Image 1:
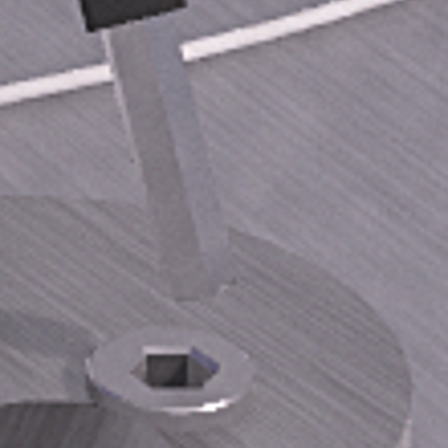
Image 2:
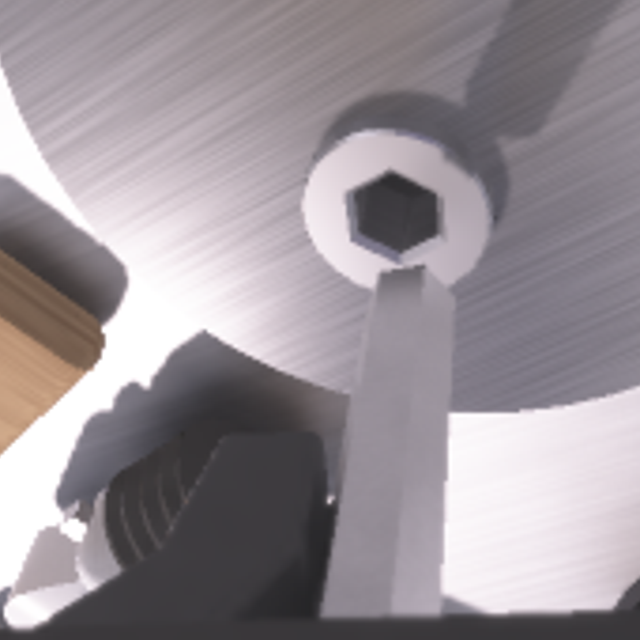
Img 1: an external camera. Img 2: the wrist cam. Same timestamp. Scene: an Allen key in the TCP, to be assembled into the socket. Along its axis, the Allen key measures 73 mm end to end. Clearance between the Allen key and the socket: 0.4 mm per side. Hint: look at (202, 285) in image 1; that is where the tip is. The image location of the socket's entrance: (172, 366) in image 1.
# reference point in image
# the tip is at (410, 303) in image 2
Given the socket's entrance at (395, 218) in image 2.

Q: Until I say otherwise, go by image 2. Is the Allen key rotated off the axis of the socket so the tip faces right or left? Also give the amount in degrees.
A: Left, 2 deg

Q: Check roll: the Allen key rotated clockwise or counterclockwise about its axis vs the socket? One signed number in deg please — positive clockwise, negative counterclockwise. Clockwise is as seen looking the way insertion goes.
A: 21

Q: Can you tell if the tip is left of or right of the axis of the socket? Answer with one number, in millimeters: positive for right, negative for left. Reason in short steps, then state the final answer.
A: Tip at (410, 303), socket at (395, 218)
Gap along the axis ≈ 9.8 mm
Pushed straight in, it lands at (422, 246)
Its miss has a component of 31.4 px right
Scale that way ≈ 9.35 px/mm
Offset = 31.4 / 9.35 = 3.4 mm
Answer: 3.4

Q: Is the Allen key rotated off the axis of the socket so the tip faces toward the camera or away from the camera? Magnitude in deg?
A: Away, 16 deg

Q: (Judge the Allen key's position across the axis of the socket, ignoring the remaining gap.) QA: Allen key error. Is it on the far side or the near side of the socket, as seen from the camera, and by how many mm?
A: Far side, 2.7 mm

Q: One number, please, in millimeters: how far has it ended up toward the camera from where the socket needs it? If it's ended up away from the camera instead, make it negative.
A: -2.7 mm
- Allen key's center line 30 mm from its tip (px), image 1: (145, 59)
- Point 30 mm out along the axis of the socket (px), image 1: (184, 145)
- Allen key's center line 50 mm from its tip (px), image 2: (380, 570)
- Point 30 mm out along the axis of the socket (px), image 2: (353, 408)
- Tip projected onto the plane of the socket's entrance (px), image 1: (198, 356)
